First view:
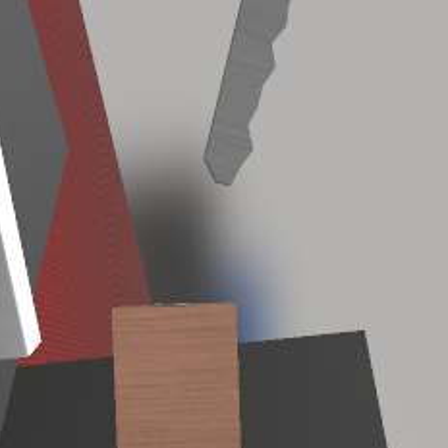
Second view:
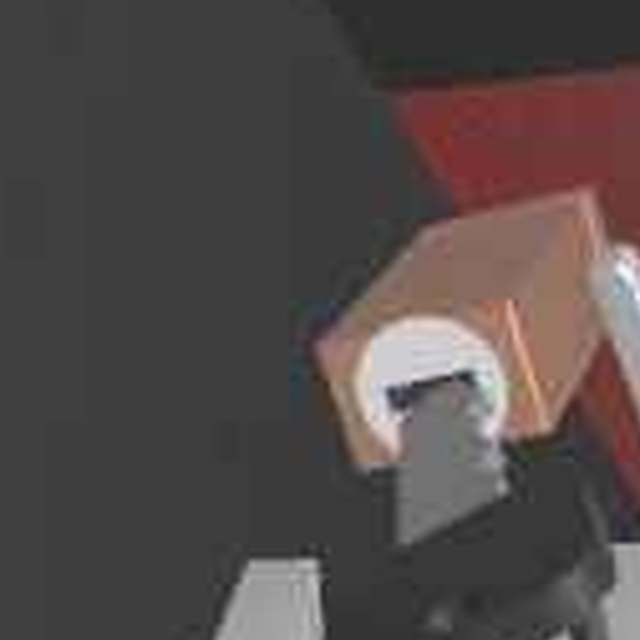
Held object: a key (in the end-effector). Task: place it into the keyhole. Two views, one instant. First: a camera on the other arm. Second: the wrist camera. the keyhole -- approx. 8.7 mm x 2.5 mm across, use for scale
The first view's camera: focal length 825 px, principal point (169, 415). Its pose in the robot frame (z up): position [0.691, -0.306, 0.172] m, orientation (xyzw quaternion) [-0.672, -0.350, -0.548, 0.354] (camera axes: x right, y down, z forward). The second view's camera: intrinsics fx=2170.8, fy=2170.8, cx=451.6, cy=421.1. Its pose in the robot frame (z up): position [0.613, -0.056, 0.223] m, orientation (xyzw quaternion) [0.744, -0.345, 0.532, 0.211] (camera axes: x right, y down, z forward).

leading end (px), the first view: (223, 183)
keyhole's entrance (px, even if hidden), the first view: (173, 307)
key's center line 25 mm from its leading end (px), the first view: (260, 29)
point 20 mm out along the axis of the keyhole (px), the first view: (169, 178)
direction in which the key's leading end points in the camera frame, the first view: [-0.23, 0.97, 0.08]
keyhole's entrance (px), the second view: (431, 391)
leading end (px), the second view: (449, 394)
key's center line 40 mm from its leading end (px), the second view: (461, 582)
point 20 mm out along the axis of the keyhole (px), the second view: (369, 476)
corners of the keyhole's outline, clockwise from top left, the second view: (383, 388), (472, 368), (480, 393), (391, 413)
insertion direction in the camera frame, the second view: [0.24, -0.36, 0.90]
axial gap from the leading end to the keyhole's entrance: 20.0 mm
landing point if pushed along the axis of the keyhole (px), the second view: (505, 315)
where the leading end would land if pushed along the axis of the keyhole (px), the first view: (227, 307)

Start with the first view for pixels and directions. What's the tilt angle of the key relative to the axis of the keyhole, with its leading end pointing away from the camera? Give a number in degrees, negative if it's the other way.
0.1

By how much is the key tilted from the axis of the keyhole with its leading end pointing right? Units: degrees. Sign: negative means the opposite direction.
-15.6

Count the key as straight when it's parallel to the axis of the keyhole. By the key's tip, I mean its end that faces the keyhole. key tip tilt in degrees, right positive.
-15.6

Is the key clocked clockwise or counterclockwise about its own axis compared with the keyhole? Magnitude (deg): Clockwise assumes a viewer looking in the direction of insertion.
counterclockwise, 11.4°

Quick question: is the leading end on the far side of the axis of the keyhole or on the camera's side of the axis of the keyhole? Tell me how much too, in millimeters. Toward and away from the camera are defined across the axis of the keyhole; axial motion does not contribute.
far side, 5.6 mm

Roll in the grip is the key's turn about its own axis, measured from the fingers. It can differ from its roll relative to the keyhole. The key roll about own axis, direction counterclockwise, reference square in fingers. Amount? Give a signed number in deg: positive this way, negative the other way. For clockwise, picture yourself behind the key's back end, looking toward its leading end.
26.2

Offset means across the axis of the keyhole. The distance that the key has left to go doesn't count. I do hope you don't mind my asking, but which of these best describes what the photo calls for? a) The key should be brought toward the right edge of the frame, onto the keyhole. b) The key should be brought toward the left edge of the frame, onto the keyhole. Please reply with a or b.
b

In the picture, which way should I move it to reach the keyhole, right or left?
left

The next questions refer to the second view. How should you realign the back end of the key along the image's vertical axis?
Tilt it down

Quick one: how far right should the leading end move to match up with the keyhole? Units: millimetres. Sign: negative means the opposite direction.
-6.7
